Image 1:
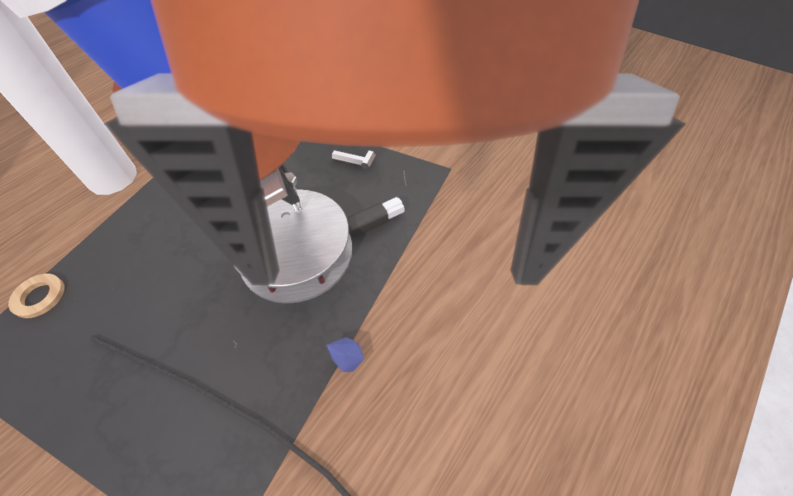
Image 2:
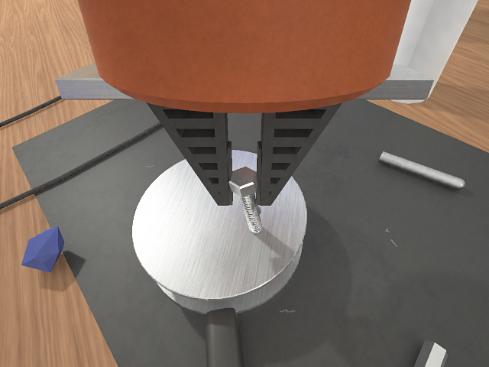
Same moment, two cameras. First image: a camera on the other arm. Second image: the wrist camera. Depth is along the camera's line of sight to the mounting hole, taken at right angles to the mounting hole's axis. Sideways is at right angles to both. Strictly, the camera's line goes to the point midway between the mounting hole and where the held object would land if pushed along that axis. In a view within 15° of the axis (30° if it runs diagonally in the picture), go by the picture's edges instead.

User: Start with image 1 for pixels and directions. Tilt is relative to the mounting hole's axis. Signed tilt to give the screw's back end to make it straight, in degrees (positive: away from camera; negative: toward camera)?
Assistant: +5°

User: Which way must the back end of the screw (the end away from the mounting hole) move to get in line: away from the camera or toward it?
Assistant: Away from the camera

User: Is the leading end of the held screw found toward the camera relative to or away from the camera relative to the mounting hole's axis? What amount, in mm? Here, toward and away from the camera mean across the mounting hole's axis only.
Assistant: Away, 0.4 mm

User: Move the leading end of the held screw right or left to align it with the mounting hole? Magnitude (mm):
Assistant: Left, 10.1 mm
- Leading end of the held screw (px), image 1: (298, 209)
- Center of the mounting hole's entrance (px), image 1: (285, 215)
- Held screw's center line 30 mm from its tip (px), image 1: (289, 183)
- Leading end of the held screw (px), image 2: (255, 227)
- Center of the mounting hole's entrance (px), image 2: (254, 210)
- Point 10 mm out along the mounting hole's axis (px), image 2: (253, 198)
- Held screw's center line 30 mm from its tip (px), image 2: (245, 187)
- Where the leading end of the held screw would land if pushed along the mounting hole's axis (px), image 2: (255, 228)
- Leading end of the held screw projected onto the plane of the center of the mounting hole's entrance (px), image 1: (298, 210)
